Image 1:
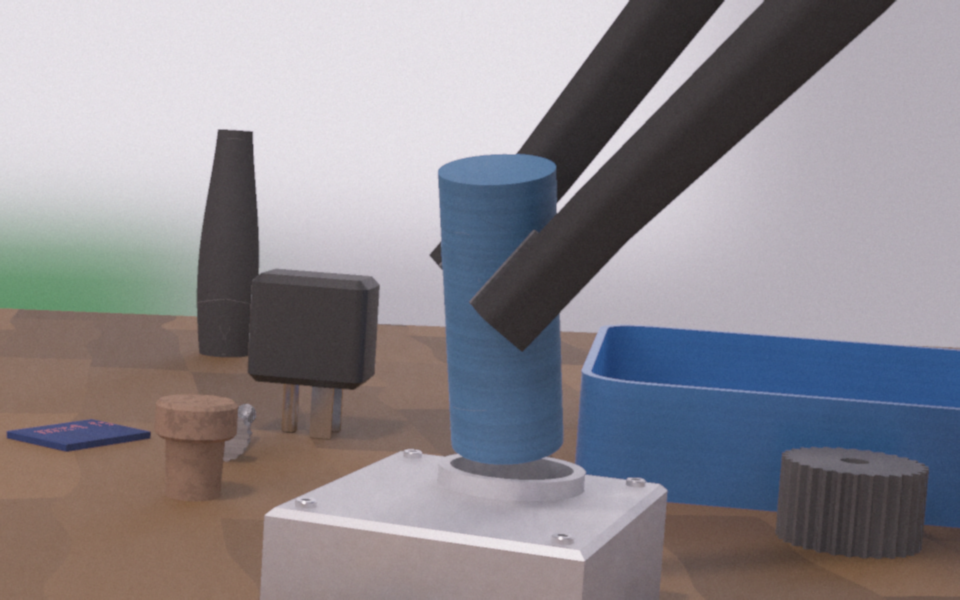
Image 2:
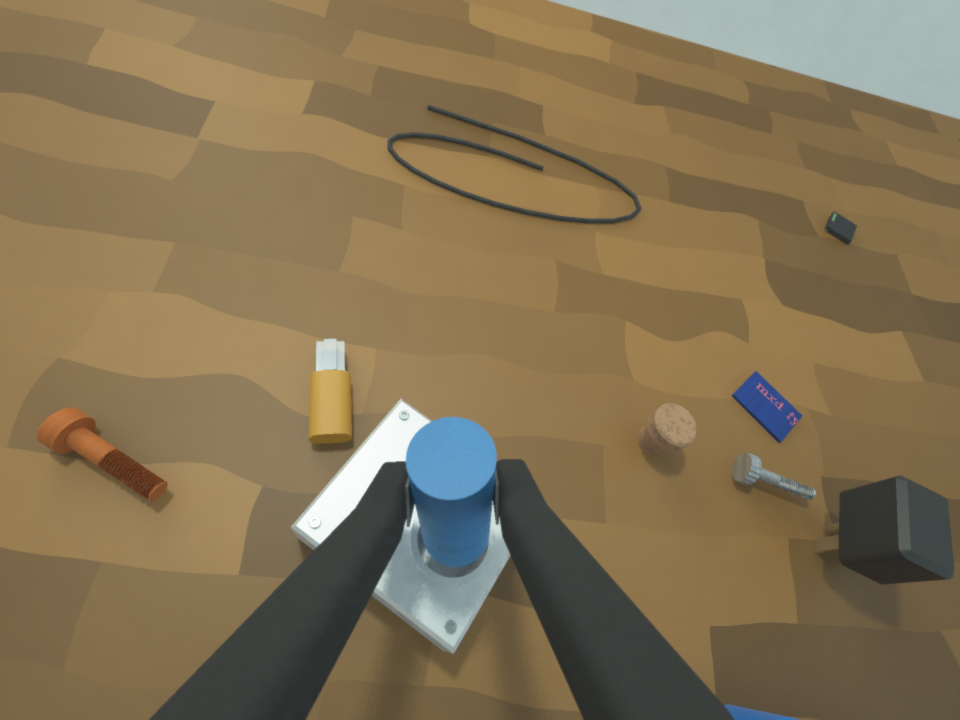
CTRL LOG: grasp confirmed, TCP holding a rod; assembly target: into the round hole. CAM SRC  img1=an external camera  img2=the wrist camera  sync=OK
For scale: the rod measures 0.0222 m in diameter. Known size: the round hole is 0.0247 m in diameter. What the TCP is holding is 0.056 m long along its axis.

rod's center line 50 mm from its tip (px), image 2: [451, 466]
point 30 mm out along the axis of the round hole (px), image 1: [522, 316]
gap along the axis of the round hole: 5.2 mm
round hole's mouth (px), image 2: [453, 538]
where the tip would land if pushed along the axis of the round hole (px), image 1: [505, 466]
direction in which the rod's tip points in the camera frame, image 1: [0.04, 0.94, 0.33]
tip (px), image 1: [507, 441]
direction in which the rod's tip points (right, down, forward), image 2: [-0.02, 0.61, 0.79]
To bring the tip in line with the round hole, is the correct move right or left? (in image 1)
right
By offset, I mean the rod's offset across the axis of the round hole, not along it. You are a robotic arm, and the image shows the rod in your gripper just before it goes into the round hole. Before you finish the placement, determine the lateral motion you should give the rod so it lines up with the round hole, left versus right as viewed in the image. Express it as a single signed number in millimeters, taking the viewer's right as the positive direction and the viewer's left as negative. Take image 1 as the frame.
+1.2 mm
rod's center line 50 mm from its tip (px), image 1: [497, 197]
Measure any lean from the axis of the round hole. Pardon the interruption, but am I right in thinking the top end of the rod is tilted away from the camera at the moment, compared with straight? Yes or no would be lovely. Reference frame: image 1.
No
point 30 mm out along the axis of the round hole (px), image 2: [471, 522]
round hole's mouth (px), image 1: [511, 466]
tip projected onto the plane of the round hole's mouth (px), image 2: [453, 534]
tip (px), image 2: [456, 532]
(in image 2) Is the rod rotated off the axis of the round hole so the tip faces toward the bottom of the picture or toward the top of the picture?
down
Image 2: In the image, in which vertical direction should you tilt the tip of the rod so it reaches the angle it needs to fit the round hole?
Up
